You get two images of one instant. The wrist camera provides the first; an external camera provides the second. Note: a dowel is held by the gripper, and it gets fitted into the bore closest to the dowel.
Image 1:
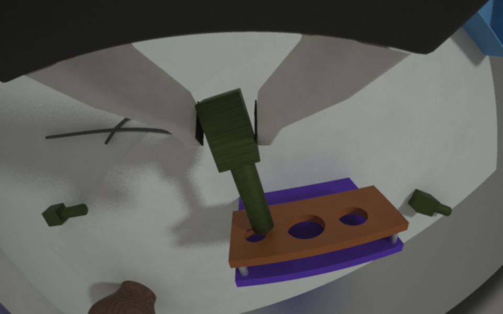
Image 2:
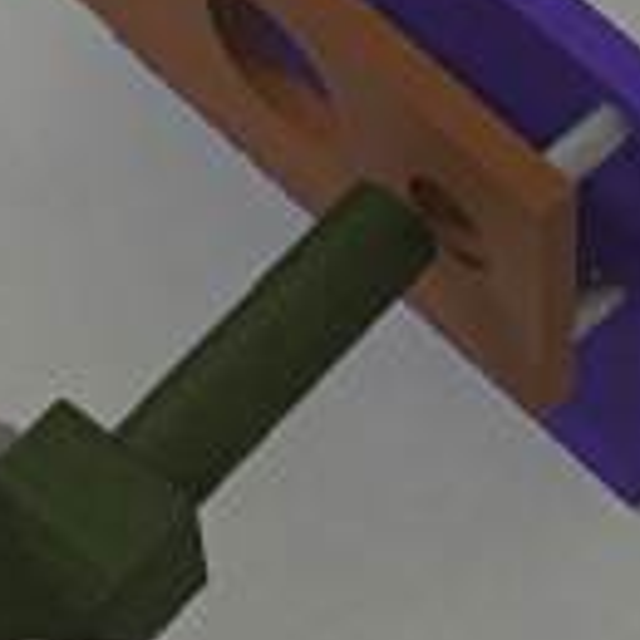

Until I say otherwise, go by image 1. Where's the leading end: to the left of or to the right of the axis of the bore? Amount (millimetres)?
5.5 mm right
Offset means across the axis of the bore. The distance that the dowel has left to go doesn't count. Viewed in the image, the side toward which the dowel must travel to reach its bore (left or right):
Left
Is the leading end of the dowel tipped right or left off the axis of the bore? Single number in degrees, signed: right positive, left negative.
7
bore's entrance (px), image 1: (255, 234)
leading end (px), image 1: (263, 226)
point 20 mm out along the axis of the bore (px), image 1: (249, 207)
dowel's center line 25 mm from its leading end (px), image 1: (251, 192)
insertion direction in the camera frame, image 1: [0.17, 0.92, 0.36]
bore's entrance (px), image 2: (448, 222)
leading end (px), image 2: (394, 221)
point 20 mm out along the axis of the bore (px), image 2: (323, 326)
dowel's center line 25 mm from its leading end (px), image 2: (255, 365)
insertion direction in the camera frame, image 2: [0.72, -0.59, 0.36]
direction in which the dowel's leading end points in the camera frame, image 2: [0.64, -0.65, 0.41]
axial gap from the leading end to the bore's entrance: 3.7 mm
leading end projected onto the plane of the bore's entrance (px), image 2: (417, 202)
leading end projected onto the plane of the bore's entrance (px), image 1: (264, 231)
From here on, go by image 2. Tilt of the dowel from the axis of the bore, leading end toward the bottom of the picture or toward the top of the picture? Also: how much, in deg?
6 deg up
